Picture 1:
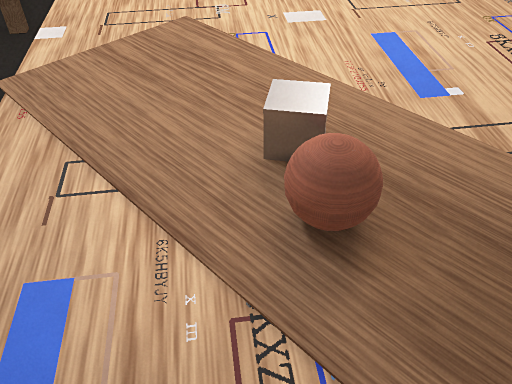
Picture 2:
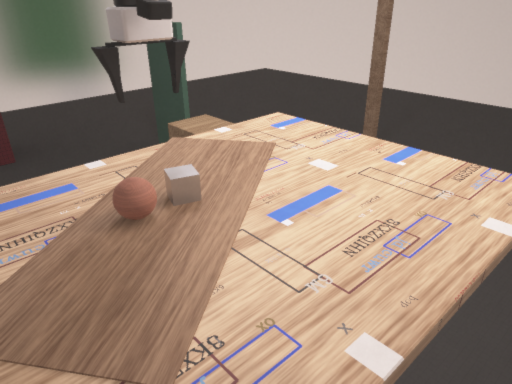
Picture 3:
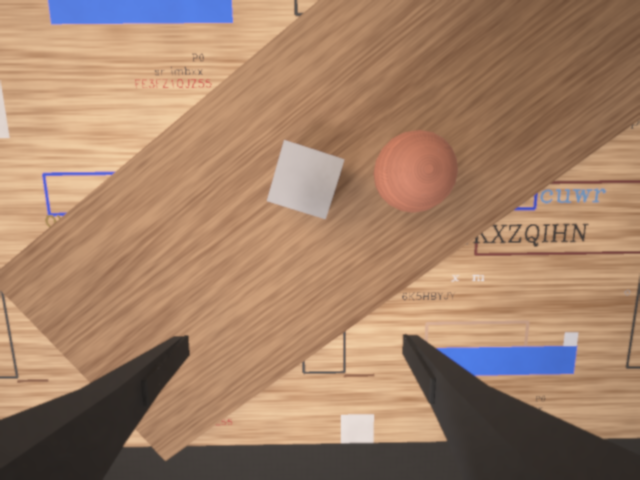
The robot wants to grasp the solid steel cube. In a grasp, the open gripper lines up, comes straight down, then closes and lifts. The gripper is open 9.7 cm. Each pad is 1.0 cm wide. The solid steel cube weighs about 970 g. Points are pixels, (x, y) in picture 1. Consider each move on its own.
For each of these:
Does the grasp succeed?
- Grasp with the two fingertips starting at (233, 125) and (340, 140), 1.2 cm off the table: Yes.
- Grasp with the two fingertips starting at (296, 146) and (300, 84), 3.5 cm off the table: Yes.
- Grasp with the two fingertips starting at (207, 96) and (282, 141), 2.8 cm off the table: No.
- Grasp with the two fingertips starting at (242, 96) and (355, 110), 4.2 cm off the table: Yes.
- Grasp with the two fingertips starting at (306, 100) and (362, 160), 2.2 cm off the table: No.
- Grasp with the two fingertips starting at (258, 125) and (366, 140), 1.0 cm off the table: Yes.
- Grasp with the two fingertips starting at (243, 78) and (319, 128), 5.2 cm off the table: No.
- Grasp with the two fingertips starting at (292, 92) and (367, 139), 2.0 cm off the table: No.
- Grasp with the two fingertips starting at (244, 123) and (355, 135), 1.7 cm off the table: Yes.
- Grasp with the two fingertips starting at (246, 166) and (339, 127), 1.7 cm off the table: No.
